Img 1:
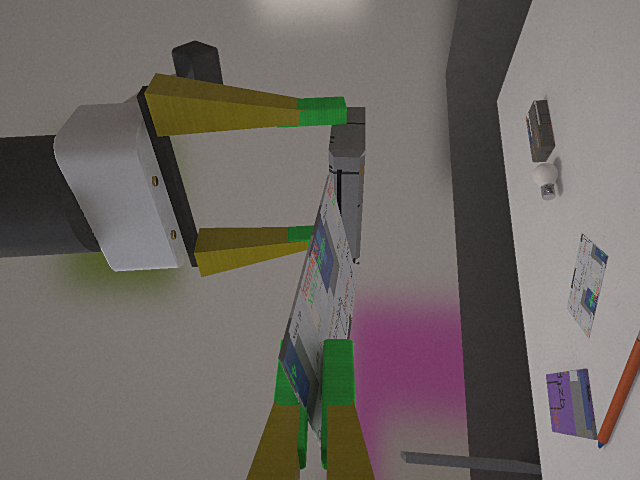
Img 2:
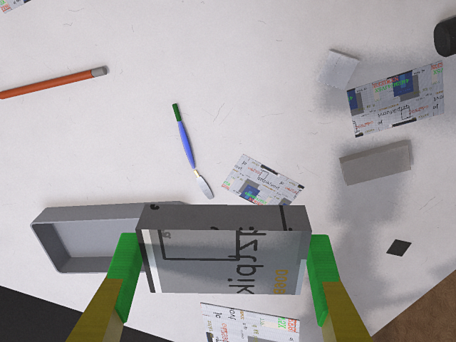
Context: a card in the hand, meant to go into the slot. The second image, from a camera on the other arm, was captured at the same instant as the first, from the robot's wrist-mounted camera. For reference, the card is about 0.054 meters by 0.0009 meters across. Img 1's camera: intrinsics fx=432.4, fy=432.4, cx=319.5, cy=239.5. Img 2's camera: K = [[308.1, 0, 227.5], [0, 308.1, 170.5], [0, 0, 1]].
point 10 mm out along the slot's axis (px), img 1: [338, 231]
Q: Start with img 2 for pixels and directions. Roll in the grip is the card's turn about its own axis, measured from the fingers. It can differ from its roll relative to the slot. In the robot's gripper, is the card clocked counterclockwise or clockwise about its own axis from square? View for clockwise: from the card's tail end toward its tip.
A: counterclockwise
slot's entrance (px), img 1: [339, 217]
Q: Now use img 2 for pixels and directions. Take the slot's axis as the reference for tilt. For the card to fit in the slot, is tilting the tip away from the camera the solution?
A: No
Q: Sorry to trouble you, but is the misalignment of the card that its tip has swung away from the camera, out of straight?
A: Yes
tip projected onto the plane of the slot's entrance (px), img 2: [248, 283]
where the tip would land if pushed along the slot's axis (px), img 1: [345, 196]
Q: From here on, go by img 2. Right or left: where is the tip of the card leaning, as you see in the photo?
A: left
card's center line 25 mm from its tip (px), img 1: [336, 269]
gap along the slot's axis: 23.3 mm
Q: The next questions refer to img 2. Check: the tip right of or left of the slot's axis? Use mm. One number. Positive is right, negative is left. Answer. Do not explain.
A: +12.7
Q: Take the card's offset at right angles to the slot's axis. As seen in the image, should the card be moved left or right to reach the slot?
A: Left
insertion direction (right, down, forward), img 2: [-0.01, -0.84, -0.55]
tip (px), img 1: [343, 230]
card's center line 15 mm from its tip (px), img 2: [249, 328]
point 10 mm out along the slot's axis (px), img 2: [223, 300]
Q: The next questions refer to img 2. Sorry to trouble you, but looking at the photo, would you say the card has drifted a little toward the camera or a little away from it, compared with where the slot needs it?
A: away
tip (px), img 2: [247, 311]
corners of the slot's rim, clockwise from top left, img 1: [337, 170], [341, 170], [340, 257], [336, 257]
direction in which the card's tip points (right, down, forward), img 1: [0.15, -0.61, 0.77]
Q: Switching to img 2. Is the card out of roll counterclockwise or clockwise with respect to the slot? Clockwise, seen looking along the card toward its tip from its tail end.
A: counterclockwise
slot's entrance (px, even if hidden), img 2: [222, 287]
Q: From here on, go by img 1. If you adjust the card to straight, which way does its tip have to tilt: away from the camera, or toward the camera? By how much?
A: Toward the camera, 4 degrees
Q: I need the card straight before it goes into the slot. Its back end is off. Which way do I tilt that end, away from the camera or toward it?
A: Away from the camera.
